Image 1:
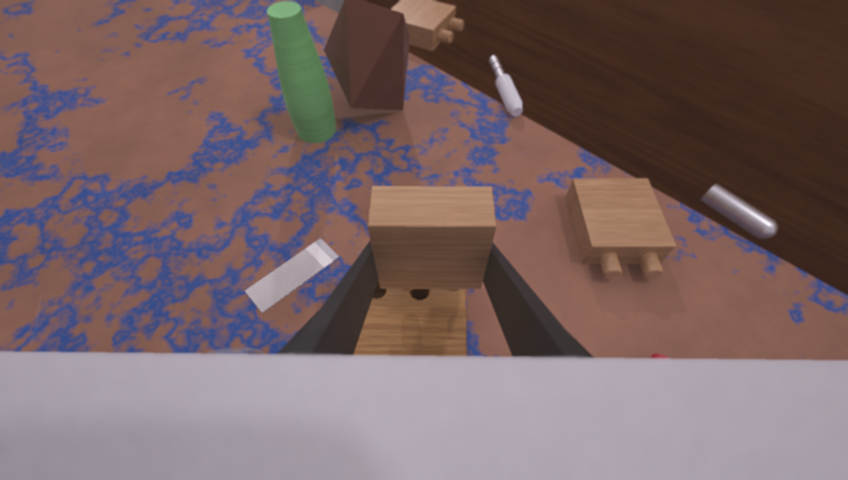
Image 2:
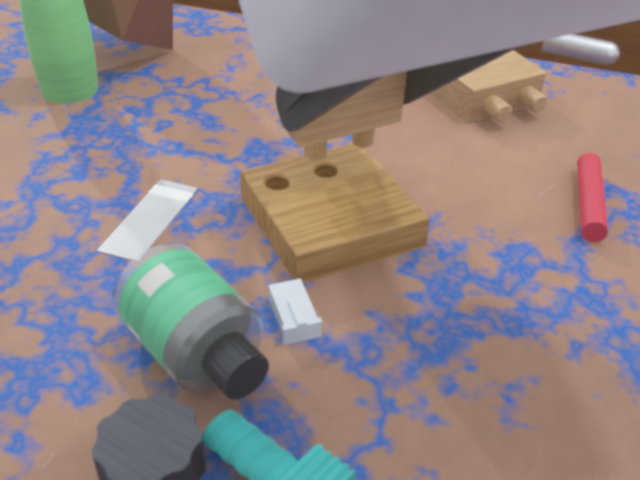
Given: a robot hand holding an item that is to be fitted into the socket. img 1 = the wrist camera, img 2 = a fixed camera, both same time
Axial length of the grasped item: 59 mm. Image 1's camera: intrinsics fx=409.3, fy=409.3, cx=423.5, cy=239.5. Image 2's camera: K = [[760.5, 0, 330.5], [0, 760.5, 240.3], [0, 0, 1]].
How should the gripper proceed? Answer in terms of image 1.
Shift the item 15.5 mm left and 2.1 mm away from the camera. Then slide it straight in.
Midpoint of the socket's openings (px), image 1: (398, 289)
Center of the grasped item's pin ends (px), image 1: (430, 283)
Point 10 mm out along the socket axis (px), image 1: (397, 279)
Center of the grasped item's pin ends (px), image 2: (339, 148)
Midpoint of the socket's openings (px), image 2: (302, 175)
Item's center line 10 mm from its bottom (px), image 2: (340, 127)
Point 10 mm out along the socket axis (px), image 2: (302, 154)
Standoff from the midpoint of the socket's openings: 9.1 mm
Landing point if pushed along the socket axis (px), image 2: (338, 167)
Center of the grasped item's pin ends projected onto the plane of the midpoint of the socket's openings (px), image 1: (430, 292)
